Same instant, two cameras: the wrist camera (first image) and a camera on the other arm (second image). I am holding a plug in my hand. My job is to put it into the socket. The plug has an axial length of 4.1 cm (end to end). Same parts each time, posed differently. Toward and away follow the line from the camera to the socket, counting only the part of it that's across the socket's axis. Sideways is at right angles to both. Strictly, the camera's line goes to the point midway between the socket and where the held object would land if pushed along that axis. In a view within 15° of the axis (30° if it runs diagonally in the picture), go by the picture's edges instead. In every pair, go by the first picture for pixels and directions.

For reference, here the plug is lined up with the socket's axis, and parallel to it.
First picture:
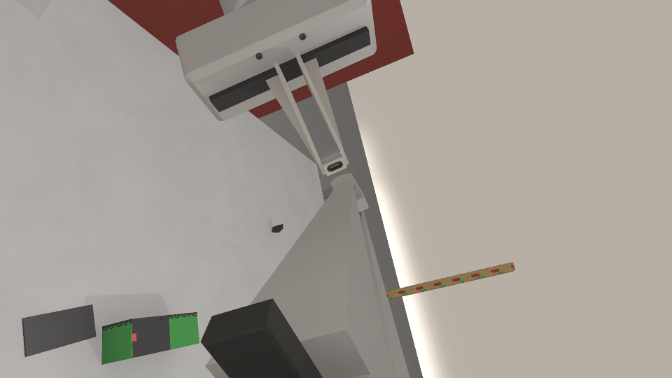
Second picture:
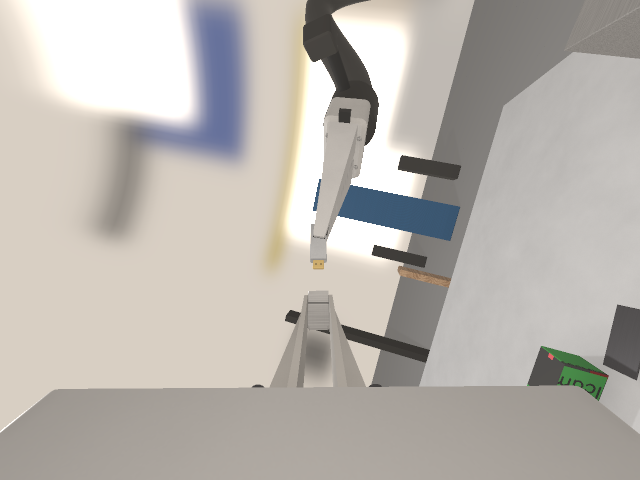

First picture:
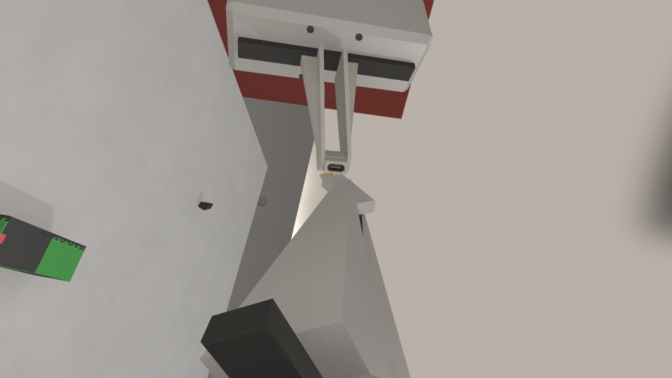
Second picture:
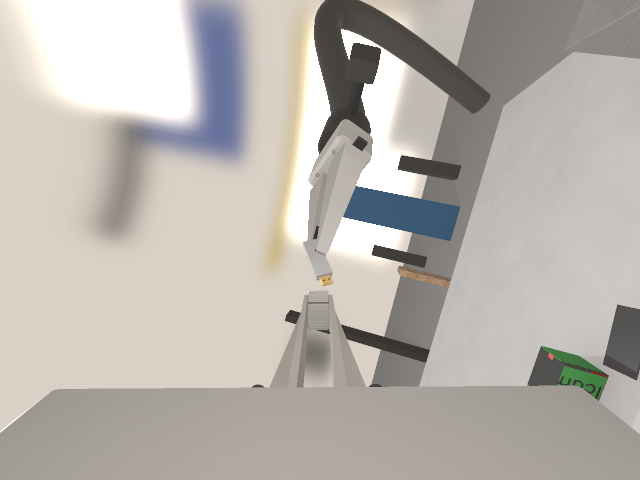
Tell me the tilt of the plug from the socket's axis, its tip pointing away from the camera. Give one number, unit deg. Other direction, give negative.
-12
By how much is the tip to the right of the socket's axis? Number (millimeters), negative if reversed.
-7
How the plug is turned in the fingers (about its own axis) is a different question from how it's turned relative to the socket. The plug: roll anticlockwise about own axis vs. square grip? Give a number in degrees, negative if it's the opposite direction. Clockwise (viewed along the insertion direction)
-25
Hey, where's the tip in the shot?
(326, 175)
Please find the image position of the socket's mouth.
(336, 167)
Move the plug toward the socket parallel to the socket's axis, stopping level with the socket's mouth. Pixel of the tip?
(324, 170)
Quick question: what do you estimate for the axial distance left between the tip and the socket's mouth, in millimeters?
8

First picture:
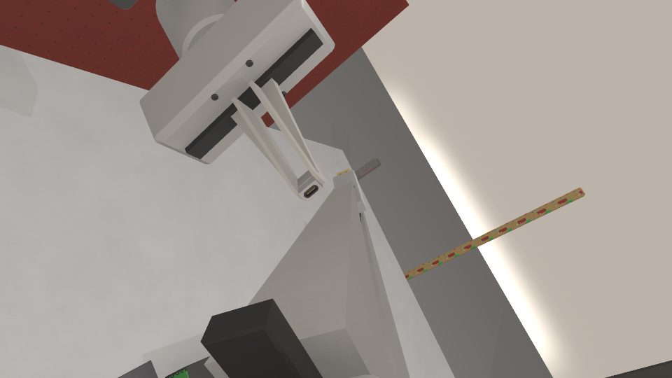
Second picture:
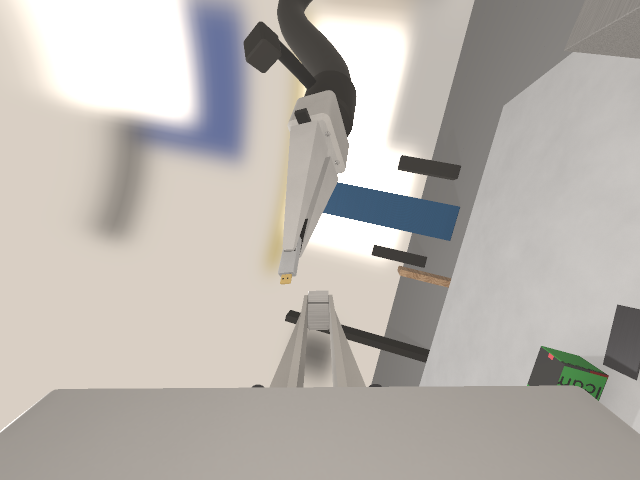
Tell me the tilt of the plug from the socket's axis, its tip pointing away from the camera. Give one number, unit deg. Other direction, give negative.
-3
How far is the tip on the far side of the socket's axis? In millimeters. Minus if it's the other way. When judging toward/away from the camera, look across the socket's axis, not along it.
-9
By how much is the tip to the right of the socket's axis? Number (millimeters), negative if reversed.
21
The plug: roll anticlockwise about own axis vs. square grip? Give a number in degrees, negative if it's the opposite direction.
0
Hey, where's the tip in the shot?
(343, 172)
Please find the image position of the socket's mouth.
(311, 191)
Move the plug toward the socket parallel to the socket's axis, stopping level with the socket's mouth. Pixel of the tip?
(341, 167)
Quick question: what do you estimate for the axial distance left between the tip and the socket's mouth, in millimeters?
8
